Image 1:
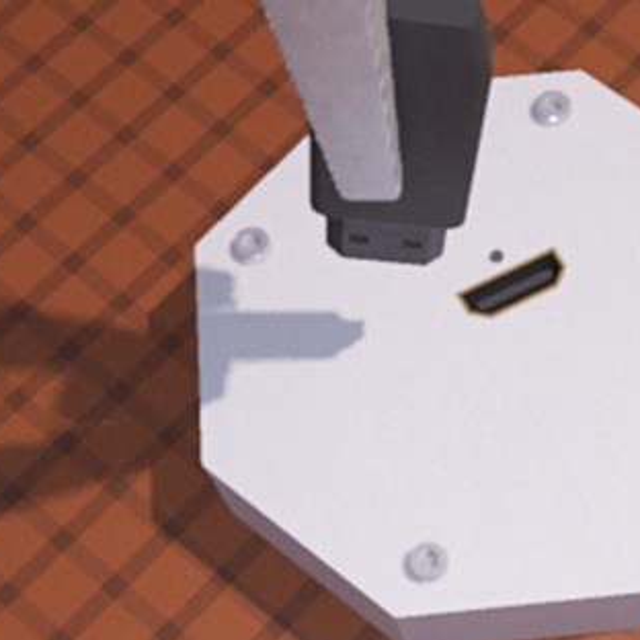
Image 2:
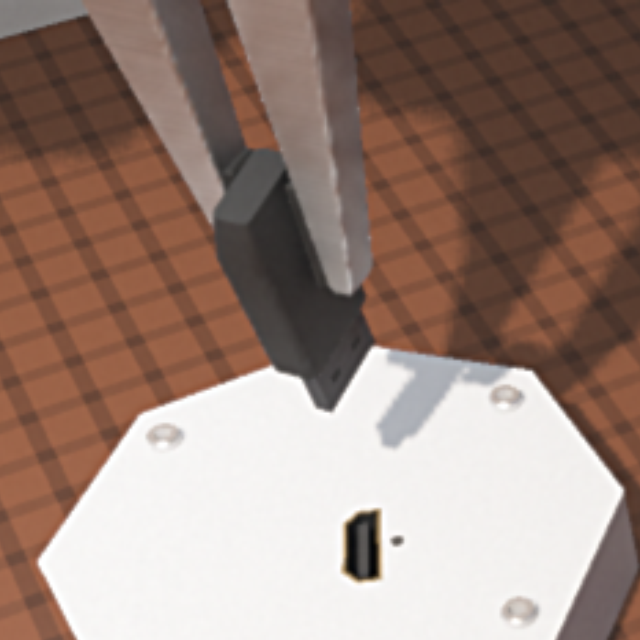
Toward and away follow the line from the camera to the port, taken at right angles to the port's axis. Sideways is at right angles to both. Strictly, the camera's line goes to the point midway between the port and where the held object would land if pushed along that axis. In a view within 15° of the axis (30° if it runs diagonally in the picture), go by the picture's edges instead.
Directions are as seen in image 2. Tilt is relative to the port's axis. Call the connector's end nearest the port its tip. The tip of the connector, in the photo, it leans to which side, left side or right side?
right
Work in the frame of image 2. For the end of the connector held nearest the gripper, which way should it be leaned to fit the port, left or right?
right
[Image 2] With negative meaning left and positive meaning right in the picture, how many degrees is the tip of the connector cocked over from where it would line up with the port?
5°
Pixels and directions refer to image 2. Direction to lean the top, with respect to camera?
Away from the camera.
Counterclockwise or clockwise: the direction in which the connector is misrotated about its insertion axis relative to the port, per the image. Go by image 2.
clockwise
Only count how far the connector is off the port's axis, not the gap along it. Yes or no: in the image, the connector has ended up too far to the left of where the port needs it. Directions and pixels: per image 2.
No
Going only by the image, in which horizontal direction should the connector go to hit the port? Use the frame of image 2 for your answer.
Leftward
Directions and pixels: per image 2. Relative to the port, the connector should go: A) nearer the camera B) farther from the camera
A
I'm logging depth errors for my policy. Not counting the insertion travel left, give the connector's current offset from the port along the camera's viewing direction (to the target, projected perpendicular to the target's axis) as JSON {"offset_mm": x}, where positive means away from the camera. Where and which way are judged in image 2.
{"offset_mm": 15.8}
